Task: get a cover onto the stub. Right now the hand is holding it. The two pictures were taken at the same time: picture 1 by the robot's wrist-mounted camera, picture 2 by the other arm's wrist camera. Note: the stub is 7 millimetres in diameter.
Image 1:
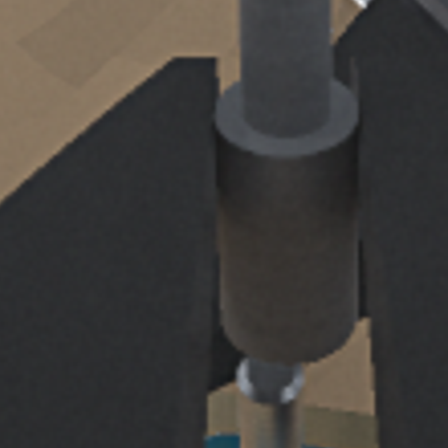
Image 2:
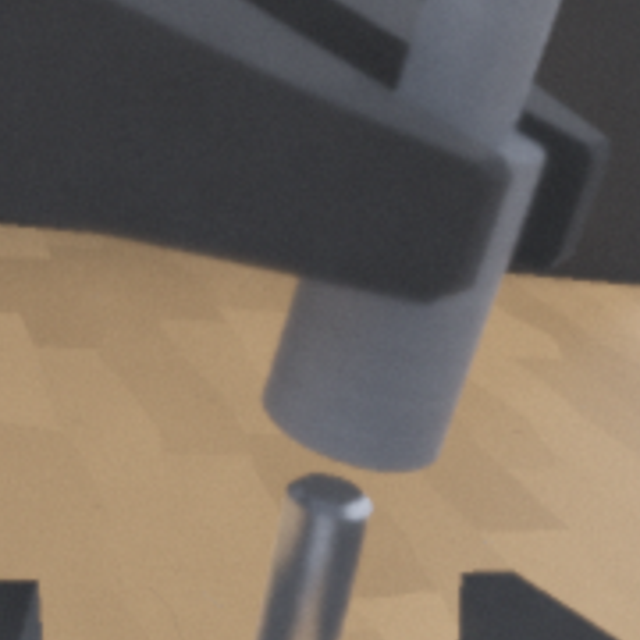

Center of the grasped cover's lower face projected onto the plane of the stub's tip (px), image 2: (332, 502)
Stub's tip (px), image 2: (330, 488)
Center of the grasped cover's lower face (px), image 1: (289, 313)
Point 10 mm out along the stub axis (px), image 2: (357, 370)
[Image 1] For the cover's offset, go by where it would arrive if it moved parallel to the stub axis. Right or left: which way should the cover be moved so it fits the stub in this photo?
left
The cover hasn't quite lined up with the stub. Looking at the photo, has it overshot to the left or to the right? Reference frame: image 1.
It has overshot to the right.
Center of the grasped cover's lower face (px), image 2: (349, 425)
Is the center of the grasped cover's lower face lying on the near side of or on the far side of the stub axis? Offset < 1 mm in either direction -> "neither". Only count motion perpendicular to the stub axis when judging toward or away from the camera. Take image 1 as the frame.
Far side
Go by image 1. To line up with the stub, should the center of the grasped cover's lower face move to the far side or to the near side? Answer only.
Near side
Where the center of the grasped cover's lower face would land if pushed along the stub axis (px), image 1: (290, 358)
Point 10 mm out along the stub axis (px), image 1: (269, 300)
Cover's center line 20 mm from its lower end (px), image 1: (287, 150)
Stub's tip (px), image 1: (270, 370)
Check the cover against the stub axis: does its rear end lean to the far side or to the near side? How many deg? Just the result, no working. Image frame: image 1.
6° to the far side
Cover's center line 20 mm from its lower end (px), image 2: (430, 184)
